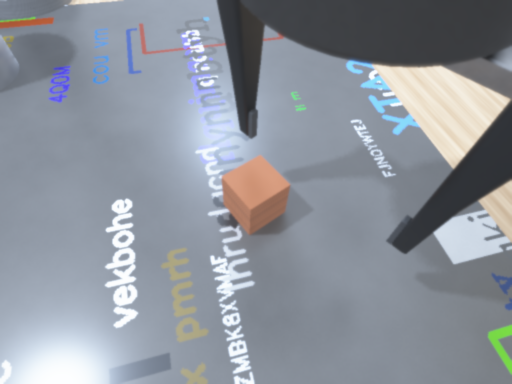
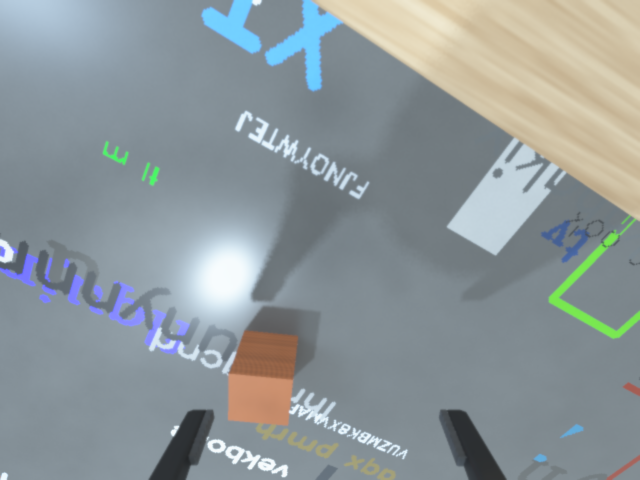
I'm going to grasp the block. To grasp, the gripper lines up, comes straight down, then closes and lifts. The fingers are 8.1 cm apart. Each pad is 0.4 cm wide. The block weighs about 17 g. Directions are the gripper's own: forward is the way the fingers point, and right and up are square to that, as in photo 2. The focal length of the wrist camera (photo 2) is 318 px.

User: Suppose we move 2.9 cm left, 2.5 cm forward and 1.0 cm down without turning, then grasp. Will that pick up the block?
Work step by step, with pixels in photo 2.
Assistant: Open fingertips: (170, 380) and (351, 380)
Their height above the table: 1.7 cm
Way in: clear.
The fingers overlap it by 1.0 cm from their tips.
Width at the pads: 2.6 cm
Once gripped, the pads press on it about 5° from head-on.
Weight: about 17 g
Center of mass: (265, 375), 0.1 cm horizontally from the middle of where it's gripped
The pads can hold that.
Answer: Yes.
